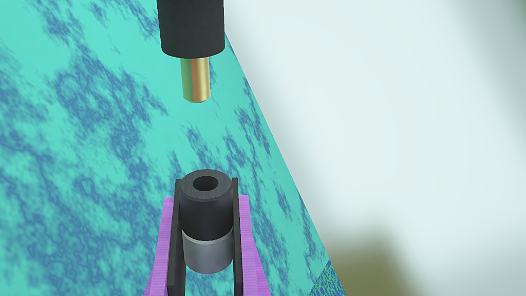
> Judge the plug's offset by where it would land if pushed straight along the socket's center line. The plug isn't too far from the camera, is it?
No, it isn't.
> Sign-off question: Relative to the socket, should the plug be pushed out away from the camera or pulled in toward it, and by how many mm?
Out away from the camera, 1 mm
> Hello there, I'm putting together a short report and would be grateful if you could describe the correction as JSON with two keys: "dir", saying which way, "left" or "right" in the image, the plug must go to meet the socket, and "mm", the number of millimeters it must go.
{"dir": "right", "mm": 1}
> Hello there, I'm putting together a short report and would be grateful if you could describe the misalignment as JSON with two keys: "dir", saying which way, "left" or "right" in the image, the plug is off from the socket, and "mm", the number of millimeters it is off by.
{"dir": "left", "mm": 1}
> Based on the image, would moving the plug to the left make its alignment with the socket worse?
Yes
